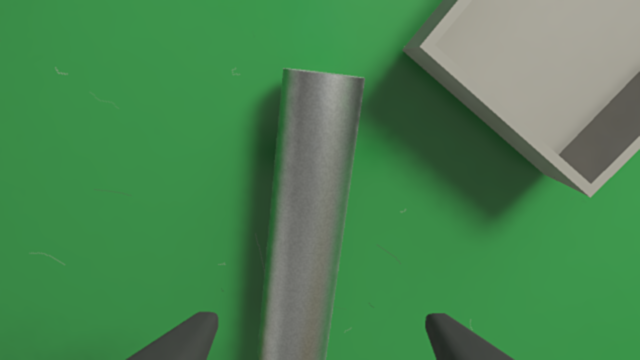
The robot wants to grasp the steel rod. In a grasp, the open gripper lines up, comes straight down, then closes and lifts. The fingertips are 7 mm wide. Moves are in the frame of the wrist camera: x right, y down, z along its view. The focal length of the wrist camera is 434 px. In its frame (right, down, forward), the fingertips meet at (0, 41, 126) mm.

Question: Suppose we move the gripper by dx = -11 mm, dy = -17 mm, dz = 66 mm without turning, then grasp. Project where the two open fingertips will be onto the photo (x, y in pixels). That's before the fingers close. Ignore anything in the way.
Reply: (227, 234) and (363, 234)

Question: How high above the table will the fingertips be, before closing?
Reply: 33 mm

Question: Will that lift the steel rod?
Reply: No.

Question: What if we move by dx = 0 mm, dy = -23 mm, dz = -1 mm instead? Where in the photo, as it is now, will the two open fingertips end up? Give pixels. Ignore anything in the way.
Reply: (217, 242) and (425, 243)

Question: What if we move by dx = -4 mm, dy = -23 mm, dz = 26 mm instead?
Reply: (223, 230) and (395, 231)

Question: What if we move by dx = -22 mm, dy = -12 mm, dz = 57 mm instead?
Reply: (198, 249) and (340, 250)

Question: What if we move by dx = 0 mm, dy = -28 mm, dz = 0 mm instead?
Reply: (218, 223) and (425, 224)

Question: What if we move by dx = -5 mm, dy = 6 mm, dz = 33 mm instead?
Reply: (226, 308) and (389, 309)

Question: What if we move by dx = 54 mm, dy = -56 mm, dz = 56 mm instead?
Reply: (379, 143) and (522, 144)
